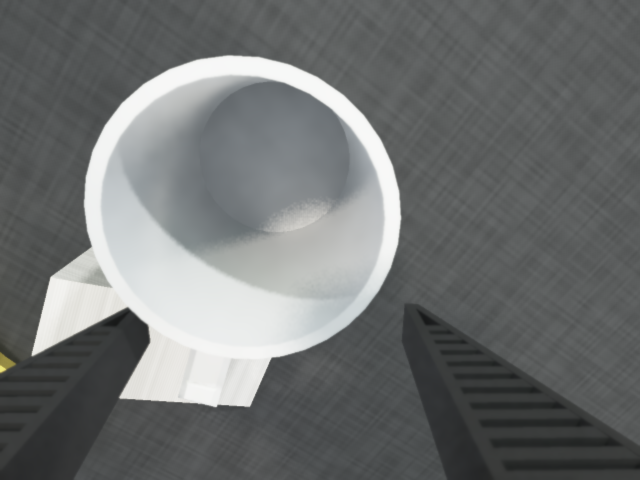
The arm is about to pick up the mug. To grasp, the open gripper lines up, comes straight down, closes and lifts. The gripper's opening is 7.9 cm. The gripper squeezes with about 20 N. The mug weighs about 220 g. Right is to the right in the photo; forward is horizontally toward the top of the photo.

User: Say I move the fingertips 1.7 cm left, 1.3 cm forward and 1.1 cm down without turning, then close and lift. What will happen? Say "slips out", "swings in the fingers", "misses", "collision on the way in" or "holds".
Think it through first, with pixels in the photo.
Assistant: Open fingertips: [101, 270] and [347, 270]
Their height above the table: 6.6 cm
Way in: a finger hits the mug at [370, 297].
Answer: collision on the way in

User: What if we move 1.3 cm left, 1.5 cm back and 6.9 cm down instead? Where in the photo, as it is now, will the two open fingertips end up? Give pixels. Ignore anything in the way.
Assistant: [174, 278] and [344, 278]

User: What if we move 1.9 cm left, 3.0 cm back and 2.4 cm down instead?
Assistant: [129, 362] and [337, 361]
